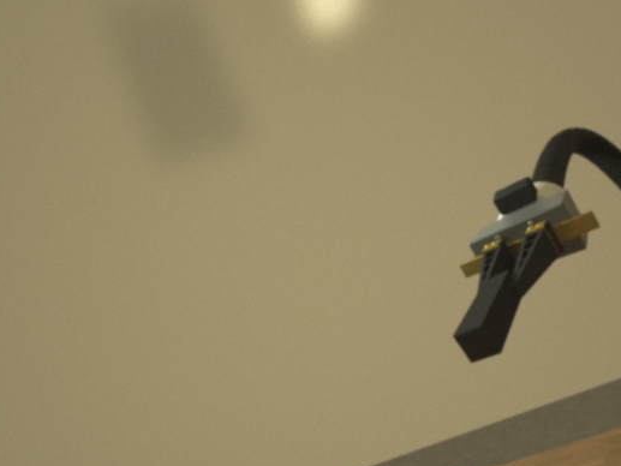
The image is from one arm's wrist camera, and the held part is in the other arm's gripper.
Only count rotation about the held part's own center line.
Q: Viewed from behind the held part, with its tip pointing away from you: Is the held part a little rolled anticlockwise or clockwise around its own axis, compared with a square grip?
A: clockwise

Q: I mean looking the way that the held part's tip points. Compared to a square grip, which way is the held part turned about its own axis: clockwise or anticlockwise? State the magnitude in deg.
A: clockwise, 6 degrees

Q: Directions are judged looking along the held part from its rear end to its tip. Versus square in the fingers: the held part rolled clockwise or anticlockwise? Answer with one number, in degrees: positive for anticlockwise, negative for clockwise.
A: -6
